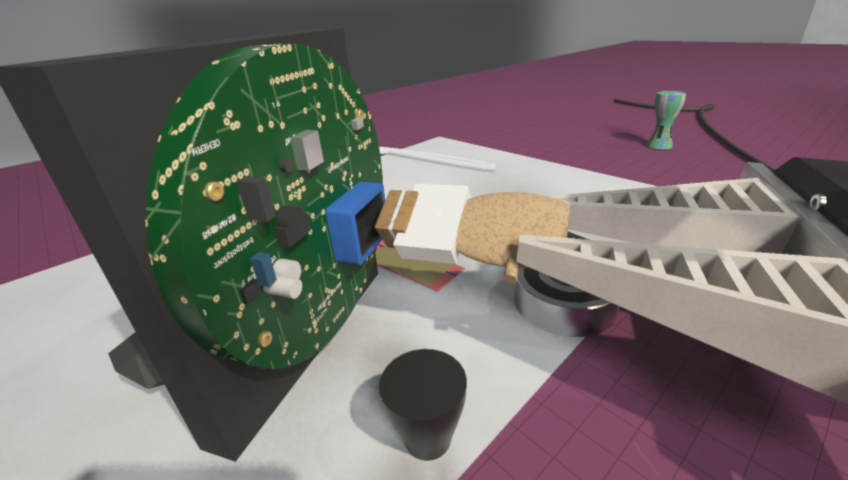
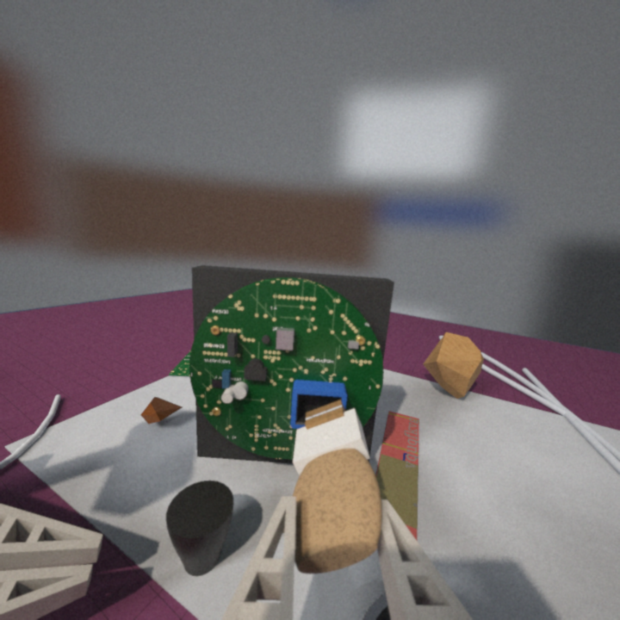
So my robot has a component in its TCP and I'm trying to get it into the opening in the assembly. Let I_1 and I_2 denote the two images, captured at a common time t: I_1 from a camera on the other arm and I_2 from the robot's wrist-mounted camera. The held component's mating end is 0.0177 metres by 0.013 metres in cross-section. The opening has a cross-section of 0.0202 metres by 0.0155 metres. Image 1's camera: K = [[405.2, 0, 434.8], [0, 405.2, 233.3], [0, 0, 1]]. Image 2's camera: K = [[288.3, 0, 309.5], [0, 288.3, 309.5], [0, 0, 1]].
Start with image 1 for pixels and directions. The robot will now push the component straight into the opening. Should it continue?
No. Tilt the component's back end 2° away from the viewer, pivoting on its tip. Twist it 27° clockwise, as seen from its back end. Move the component 2 mm toward the bottom of the picture and 4 mm toward the viewer. Then push it straight in.

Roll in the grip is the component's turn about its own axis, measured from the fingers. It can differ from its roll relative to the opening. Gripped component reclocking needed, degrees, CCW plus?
-27°

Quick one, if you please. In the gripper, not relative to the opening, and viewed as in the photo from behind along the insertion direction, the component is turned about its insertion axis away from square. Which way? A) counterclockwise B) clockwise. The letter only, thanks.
A
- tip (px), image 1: (387, 218)
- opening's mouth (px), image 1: (371, 222)
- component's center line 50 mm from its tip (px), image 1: (520, 228)
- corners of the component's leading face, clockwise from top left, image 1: (389, 191), (399, 210), (386, 245), (374, 227)
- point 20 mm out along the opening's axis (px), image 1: (422, 228)
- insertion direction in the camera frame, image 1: [-0.95, -0.11, 0.29]
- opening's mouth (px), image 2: (318, 410)
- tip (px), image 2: (328, 417)
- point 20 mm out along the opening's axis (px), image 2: (318, 438)
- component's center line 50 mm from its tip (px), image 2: (333, 507)
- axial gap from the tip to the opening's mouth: 4 mm
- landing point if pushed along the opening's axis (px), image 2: (328, 412)
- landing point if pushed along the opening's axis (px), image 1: (377, 217)
